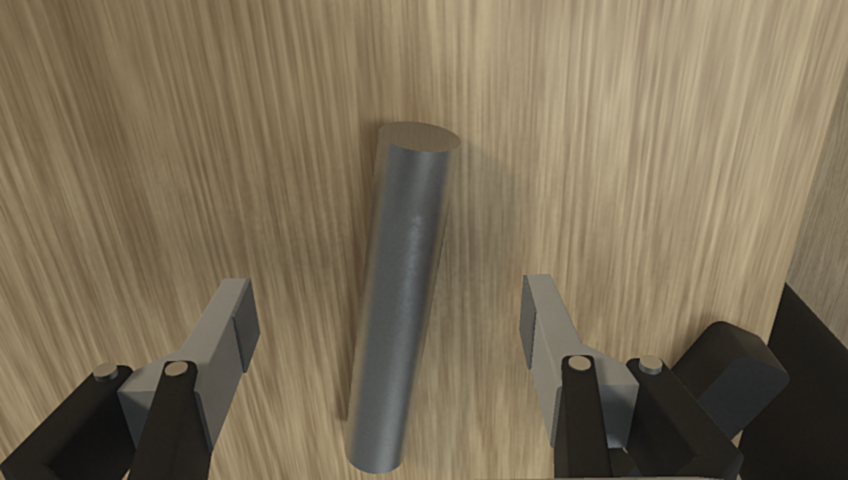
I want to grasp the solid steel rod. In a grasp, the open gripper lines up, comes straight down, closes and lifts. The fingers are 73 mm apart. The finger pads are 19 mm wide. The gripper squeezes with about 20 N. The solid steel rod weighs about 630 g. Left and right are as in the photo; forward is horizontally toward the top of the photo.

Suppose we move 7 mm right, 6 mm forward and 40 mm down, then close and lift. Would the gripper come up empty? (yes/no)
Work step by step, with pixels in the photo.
Open fingertips: (302, 220) and (525, 217)
Their height above the table: 25 mm
Way in: clear.
The fingers overlap it by 2 mm from their tips.
They meet a corner or a slope.
That's too steep for friction to hold.
Answer: yes

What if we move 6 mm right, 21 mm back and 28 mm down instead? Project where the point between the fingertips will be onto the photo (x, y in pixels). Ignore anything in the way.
(411, 305)

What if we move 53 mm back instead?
(393, 442)

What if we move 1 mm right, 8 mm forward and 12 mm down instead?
(392, 256)
